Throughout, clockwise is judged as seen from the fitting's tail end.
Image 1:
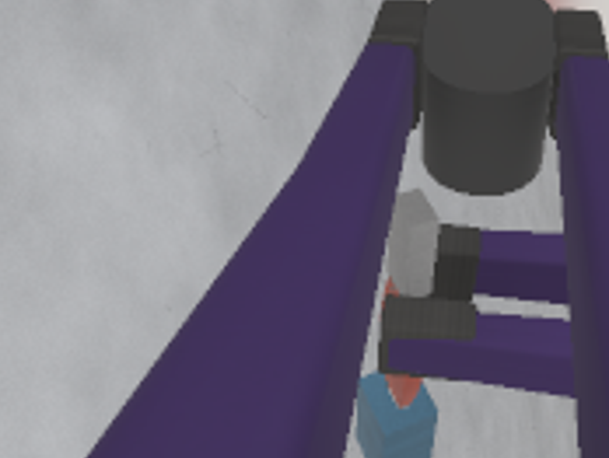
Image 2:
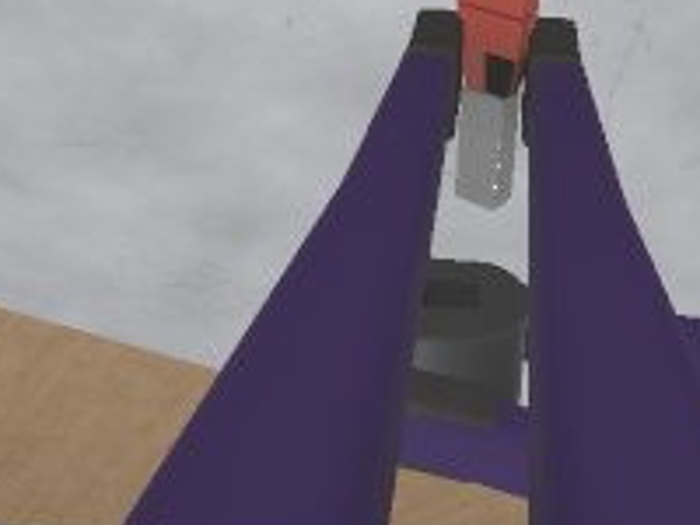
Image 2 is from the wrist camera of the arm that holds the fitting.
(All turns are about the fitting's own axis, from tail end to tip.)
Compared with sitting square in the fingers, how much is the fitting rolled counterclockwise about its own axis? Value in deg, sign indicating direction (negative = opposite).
-31
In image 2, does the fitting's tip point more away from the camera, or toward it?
away
